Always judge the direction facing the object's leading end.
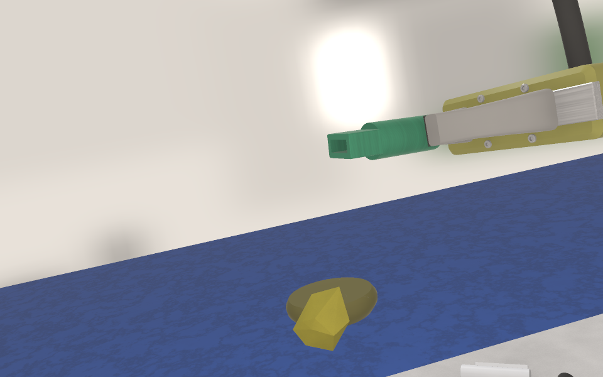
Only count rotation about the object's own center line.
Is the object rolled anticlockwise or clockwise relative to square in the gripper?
Clockwise
